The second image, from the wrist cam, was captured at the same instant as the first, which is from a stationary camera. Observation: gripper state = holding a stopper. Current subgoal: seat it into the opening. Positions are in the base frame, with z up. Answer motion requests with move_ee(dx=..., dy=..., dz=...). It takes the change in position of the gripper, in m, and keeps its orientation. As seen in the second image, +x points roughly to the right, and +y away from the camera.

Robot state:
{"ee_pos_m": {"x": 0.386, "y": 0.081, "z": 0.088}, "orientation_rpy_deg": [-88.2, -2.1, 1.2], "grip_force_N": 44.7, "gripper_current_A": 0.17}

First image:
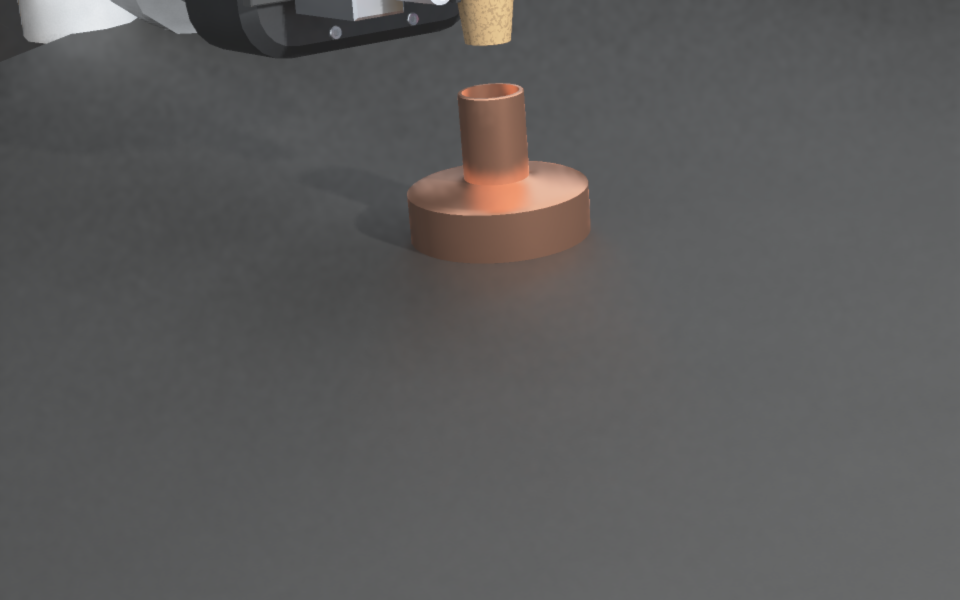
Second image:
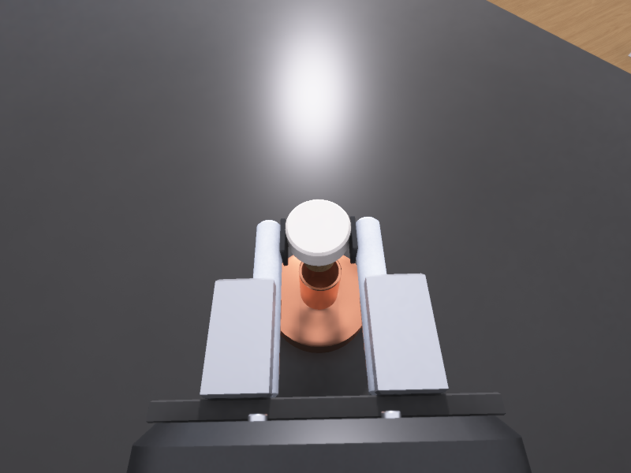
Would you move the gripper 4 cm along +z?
move_ee(dx=0.000, dy=0.000, dz=0.040)
